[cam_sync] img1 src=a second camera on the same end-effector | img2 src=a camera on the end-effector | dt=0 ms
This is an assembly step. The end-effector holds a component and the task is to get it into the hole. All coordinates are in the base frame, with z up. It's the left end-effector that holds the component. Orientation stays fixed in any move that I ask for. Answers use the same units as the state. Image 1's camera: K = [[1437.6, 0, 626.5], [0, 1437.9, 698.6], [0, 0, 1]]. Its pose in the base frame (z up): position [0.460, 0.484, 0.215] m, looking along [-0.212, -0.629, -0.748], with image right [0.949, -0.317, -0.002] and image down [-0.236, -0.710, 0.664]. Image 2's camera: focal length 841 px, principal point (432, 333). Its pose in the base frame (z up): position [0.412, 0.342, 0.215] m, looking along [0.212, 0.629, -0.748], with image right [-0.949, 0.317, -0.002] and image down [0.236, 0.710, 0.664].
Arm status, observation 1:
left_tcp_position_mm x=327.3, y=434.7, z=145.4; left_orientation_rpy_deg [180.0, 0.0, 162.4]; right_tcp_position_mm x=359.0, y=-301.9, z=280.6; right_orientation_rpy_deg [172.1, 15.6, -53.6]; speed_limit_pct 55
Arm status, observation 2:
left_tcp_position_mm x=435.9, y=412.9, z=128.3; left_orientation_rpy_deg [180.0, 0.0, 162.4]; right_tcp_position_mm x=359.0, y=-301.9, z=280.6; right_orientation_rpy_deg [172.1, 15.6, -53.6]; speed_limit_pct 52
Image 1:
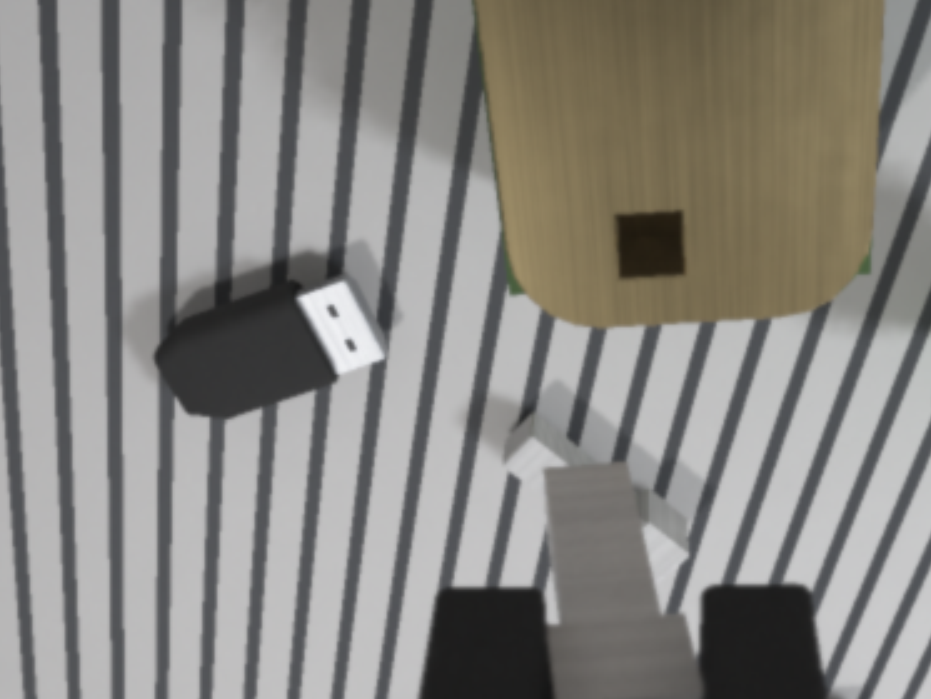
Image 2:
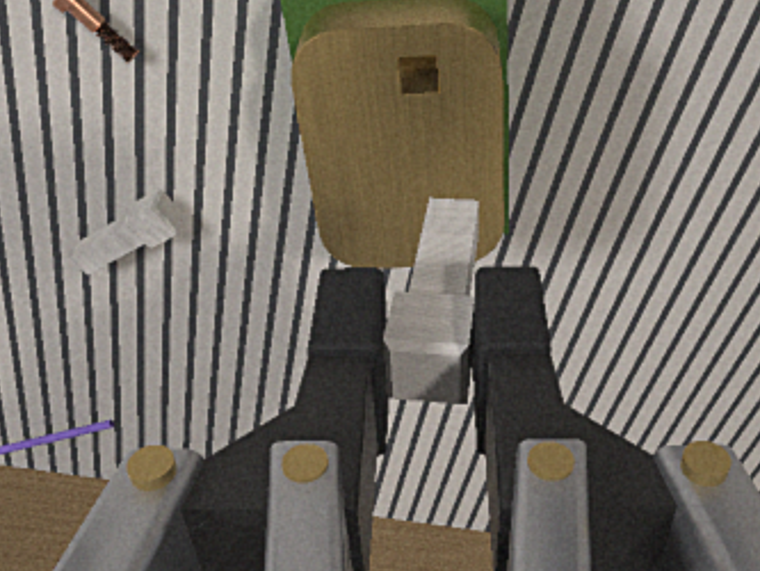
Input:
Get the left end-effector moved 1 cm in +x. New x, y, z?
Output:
x=445.9, y=412.9, z=128.3
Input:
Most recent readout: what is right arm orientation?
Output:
[172.1, 15.6, -53.6]
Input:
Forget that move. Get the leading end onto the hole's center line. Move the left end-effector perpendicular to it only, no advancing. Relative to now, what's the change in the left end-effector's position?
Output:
x=6.3, y=-1.5, z=0.0
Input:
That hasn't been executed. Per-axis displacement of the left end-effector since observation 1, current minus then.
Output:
x=108.6, y=-21.8, z=-17.1
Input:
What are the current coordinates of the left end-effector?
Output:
x=435.9, y=412.9, z=128.3
